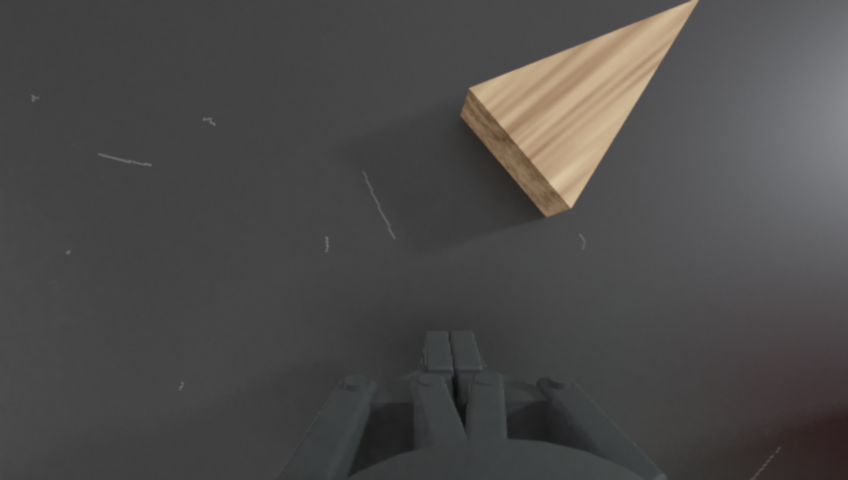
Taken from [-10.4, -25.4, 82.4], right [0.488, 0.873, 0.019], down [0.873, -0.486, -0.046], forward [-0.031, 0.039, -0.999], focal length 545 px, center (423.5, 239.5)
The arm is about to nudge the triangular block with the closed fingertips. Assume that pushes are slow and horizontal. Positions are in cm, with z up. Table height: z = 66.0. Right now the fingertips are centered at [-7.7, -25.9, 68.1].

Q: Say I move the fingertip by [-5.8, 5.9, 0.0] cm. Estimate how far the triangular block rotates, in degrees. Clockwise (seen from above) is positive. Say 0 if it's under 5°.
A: 36

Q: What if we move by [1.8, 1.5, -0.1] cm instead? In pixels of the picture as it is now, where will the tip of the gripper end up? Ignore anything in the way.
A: [529, 398]

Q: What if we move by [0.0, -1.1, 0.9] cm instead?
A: [411, 394]

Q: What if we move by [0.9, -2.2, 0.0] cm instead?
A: [391, 438]
